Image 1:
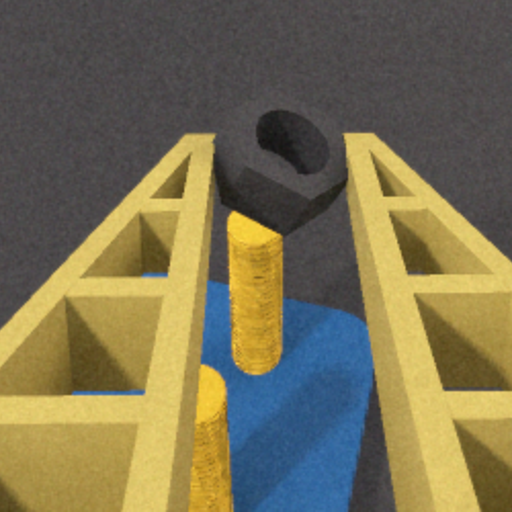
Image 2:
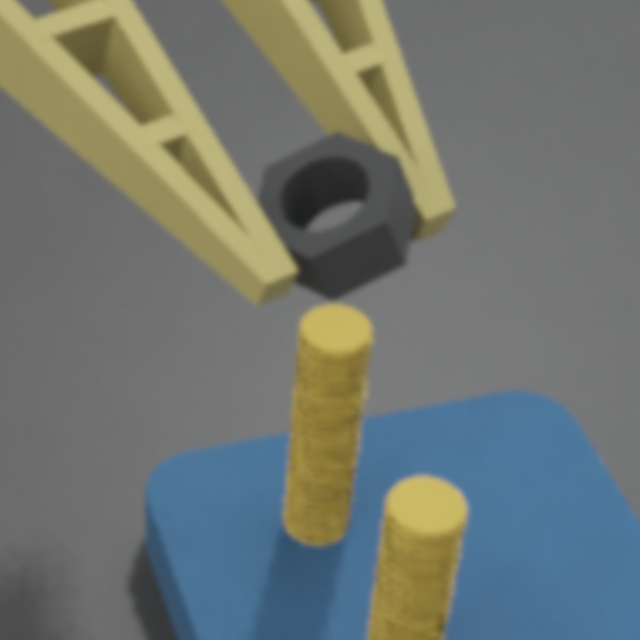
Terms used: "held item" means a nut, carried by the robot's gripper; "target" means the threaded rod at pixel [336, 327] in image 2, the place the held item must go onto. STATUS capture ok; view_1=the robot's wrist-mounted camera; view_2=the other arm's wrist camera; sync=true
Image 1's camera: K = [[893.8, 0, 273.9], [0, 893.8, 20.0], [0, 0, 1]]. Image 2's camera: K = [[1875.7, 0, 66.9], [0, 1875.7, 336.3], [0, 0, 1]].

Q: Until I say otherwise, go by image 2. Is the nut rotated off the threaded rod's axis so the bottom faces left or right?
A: right

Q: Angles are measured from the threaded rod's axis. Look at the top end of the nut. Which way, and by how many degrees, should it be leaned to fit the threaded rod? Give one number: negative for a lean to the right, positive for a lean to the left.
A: -20.1°
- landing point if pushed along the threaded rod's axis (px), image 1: (267, 312)
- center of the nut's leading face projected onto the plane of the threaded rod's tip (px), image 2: (326, 418)

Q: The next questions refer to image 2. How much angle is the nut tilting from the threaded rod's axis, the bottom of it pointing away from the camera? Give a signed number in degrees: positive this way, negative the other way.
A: 12.5

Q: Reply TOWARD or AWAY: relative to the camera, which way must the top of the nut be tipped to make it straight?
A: AWAY

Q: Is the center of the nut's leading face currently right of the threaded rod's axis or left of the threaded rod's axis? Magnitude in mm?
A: 0.0 mm
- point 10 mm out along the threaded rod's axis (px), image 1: (189, 359)
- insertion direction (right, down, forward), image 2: [0.02, 0.73, 0.68]

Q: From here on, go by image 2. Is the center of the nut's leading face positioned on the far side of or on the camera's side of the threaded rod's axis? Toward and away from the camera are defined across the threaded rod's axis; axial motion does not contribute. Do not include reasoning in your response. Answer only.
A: camera's side
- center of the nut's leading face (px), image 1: (267, 180)
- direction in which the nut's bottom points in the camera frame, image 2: [0.39, 0.57, 0.72]
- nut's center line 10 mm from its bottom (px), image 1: (292, 142)
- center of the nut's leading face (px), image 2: (345, 238)
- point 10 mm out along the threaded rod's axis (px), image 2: (341, 280)
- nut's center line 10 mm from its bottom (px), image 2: (324, 194)
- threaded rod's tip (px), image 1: (192, 392)
